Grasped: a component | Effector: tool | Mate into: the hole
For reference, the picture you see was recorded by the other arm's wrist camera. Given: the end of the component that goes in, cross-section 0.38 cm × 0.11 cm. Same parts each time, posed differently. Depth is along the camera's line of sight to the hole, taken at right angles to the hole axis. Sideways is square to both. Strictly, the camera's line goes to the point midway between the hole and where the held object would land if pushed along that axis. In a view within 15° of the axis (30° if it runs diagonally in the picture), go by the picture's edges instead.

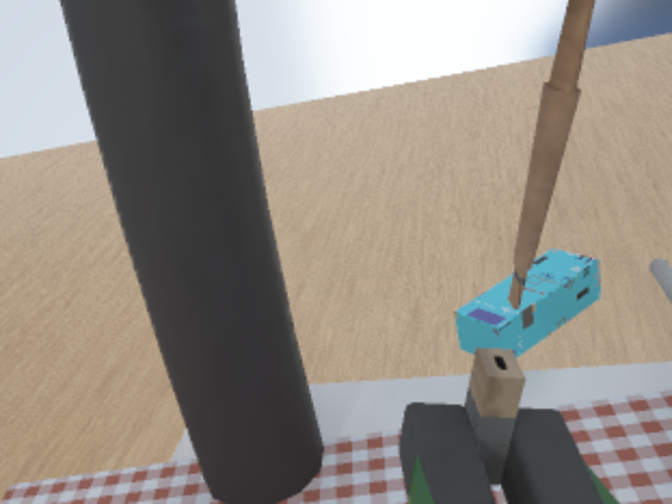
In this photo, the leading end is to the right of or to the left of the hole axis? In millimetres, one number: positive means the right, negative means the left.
0
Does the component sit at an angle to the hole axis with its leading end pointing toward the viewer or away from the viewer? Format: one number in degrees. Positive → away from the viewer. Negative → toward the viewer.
0
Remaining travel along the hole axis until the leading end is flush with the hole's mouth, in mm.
12 mm

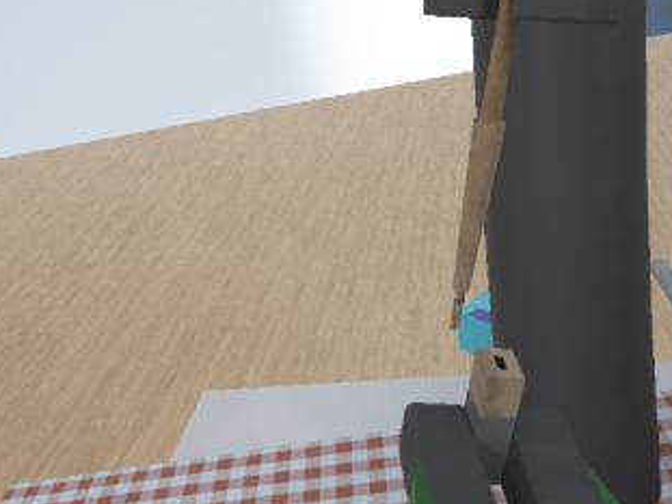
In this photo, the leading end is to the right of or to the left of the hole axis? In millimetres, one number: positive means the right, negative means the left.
-9
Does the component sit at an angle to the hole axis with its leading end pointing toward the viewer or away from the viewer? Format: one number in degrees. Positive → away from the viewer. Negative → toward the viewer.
-6
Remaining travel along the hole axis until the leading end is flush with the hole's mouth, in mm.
4 mm

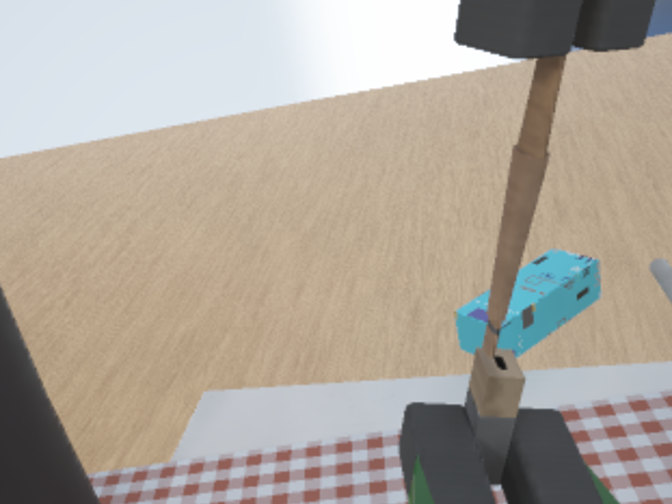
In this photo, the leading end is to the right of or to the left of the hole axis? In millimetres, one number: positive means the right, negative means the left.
-2
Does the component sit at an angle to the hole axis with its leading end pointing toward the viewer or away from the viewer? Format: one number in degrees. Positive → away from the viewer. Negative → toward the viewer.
0
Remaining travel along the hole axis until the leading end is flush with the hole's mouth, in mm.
2 mm

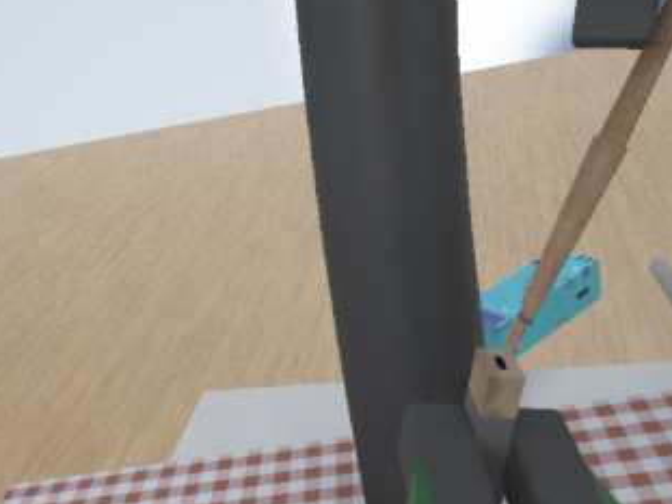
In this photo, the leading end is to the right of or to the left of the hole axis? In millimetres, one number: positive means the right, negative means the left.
1
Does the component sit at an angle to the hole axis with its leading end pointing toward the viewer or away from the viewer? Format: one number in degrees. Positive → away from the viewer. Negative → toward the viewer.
-17
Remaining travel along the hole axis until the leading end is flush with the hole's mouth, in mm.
5 mm

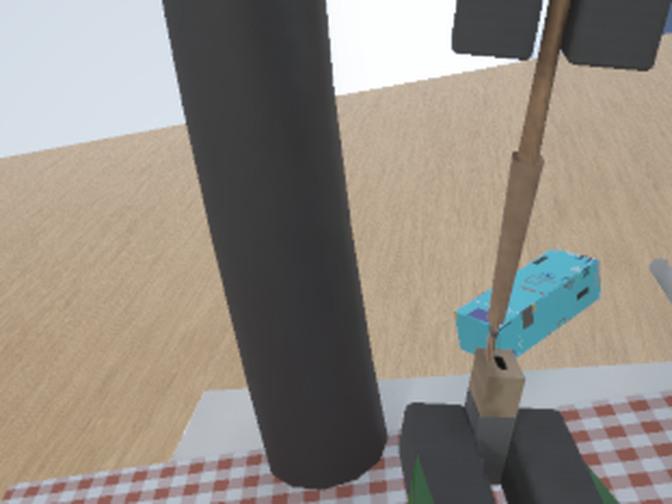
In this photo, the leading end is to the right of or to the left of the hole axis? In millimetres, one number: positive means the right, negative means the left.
-2
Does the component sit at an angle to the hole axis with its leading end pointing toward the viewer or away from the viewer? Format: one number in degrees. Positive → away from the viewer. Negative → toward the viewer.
1
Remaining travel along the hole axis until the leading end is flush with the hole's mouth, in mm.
0 mm

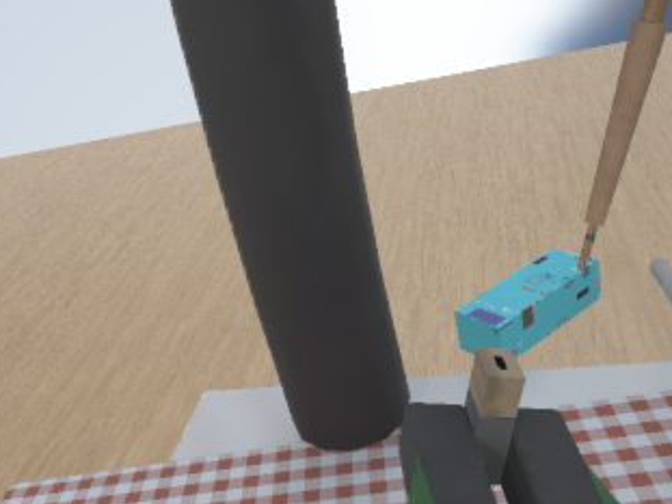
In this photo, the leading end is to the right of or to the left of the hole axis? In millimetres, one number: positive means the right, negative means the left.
9
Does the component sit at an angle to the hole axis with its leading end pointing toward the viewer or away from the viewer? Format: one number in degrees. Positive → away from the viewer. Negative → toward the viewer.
-13
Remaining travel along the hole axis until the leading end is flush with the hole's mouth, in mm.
22 mm

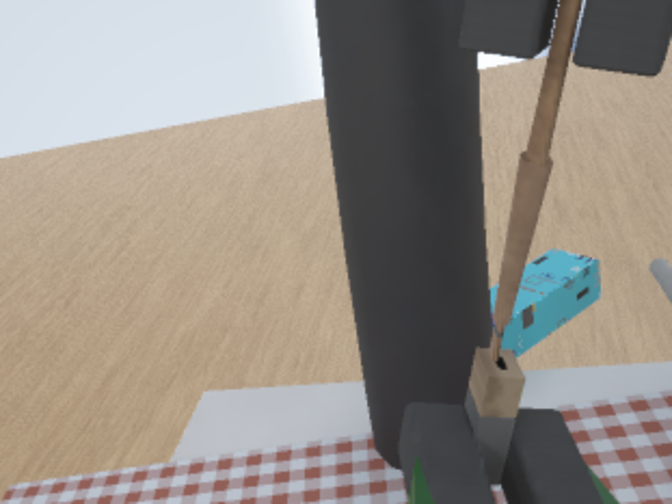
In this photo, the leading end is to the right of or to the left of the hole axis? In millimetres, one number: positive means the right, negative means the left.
-1
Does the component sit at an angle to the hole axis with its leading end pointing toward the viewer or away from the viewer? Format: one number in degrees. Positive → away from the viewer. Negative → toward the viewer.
0
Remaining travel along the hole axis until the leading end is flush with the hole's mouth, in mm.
0 mm

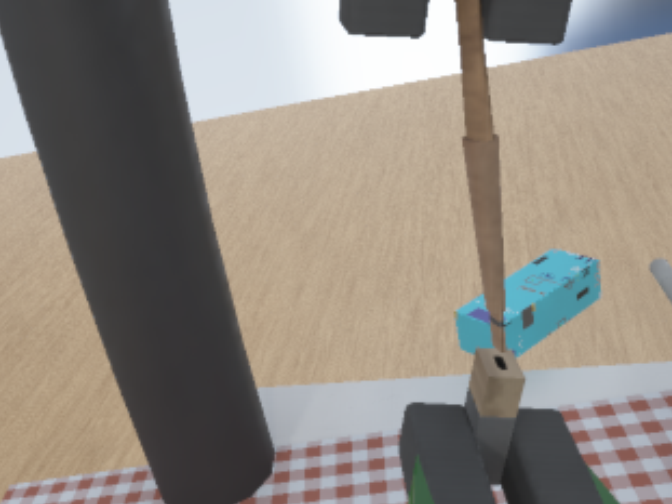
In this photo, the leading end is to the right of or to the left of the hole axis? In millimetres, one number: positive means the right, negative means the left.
-1
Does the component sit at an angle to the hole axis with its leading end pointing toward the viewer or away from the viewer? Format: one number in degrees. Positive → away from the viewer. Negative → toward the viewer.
-1
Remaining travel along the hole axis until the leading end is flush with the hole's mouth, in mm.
4 mm
